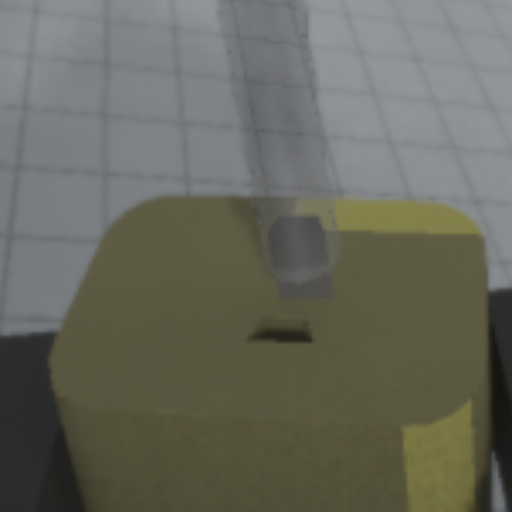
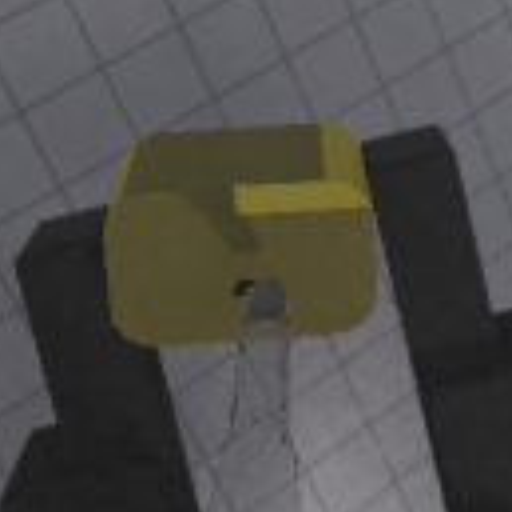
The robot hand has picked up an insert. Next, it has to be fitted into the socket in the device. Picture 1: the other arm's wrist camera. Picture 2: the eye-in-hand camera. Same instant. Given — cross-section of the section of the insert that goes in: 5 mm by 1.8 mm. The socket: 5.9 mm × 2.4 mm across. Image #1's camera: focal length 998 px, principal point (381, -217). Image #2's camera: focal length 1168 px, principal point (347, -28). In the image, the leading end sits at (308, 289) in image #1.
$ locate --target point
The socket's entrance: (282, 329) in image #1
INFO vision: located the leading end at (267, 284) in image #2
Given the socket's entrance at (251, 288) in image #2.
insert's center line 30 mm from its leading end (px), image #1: (261, 6)
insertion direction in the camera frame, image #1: [0.06, 0.93, 0.36]
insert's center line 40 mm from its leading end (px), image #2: (256, 480)
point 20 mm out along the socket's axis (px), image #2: (248, 367)
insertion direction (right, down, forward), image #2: [-0.06, -0.23, 0.97]
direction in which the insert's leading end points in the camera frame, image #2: [-0.04, -0.26, 0.96]
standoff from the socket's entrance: 3 mm
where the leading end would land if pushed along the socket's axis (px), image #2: (267, 275)
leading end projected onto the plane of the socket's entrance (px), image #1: (311, 312)
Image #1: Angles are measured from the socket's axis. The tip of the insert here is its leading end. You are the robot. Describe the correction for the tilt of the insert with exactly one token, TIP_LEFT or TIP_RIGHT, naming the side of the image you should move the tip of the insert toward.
TIP_LEFT
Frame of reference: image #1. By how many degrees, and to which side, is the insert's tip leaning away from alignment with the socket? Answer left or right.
2 degrees, right
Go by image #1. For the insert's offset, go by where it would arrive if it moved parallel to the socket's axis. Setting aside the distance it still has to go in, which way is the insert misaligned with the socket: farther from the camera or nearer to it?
Farther
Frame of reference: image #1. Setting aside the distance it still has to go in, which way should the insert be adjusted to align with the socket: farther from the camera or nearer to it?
Nearer
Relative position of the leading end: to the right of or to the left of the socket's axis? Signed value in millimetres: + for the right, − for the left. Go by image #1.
3
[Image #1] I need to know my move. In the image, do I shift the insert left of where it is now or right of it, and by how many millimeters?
Left of it, 3 mm
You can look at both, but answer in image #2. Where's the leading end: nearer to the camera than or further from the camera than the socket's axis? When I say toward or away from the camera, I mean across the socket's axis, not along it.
nearer
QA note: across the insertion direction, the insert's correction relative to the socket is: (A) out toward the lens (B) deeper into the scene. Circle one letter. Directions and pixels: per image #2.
B
